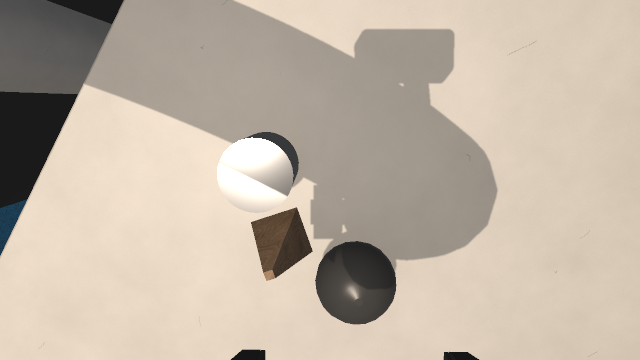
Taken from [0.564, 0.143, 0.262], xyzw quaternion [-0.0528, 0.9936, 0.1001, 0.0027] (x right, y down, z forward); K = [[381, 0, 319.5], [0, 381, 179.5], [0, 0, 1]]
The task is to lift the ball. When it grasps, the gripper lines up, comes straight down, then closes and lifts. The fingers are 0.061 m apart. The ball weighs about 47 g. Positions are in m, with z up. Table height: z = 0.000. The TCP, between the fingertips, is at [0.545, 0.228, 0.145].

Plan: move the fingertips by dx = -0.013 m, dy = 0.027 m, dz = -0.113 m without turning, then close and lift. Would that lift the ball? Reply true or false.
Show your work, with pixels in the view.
Open fingertips: [309, 282] and [403, 282]
Their height above the table: 0.033 m
Way in: clear.
The fingers overlap it by 0.020 m from their tips.
Width at the pads: 0.051 m
Once gripped, the pads press on it about 10° from head-on.
Weight: about 47 g
Center of mass: [355, 281], 0.003 m horizontally from the middle of where it's gripped
The pads can hold that.
Answer: true

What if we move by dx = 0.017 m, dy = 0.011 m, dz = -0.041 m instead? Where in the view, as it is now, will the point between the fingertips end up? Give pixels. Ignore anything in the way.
[306, 317]
